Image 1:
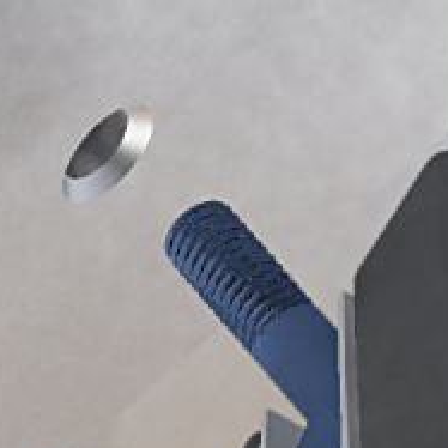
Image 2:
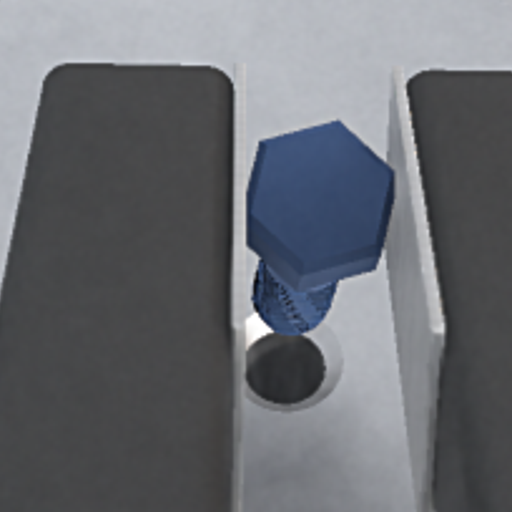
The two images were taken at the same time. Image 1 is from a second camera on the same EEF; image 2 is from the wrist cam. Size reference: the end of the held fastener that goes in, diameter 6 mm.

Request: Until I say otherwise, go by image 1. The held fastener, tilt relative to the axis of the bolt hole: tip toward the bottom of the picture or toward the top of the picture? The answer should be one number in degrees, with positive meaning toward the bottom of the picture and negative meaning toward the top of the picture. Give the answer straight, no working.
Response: -7
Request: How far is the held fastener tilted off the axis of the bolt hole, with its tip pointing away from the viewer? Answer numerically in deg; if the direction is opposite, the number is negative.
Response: 13
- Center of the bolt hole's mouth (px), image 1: x=108, y=154
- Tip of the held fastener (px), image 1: x=196, y=230
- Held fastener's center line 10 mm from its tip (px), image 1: x=271, y=317
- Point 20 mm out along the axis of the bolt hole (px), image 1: x=299, y=319
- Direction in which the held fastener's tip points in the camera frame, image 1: [-0.56, -0.66, 0.51]
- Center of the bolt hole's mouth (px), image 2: x=285, y=359
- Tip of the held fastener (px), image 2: x=290, y=298
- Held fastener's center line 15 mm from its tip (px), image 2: x=307, y=240
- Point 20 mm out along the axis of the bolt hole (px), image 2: x=298, y=224
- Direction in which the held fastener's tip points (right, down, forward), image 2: [-0.07, 0.30, 0.95]
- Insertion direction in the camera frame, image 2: [-0.04, 0.53, 0.85]
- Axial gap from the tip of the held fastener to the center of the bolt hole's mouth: 9.5 mm
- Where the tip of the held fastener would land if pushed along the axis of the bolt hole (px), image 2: x=285, y=358
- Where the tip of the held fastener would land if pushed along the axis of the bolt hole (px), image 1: x=108, y=154
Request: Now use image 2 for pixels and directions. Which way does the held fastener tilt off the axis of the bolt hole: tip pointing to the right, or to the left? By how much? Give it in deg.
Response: 3° left
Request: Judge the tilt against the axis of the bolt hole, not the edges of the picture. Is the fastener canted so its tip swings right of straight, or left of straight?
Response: Left
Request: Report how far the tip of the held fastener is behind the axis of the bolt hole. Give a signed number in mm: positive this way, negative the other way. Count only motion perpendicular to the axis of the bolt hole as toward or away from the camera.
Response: 0.0
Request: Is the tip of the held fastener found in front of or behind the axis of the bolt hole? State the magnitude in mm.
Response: 0.0 mm
